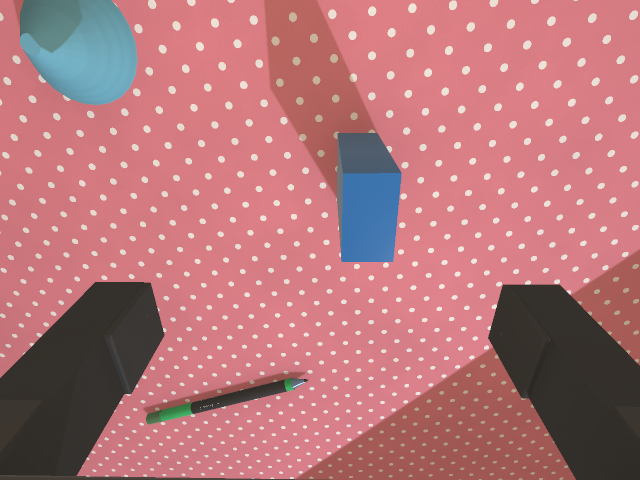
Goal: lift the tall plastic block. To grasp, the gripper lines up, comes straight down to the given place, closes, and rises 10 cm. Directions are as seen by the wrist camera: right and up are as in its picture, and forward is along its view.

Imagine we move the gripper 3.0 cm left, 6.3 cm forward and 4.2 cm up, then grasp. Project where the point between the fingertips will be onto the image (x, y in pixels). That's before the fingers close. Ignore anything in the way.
[257, 192]

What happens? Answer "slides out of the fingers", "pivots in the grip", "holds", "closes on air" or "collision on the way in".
collision on the way in

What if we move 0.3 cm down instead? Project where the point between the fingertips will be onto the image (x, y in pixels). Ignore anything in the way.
[324, 321]

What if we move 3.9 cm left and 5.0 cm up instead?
[187, 134]
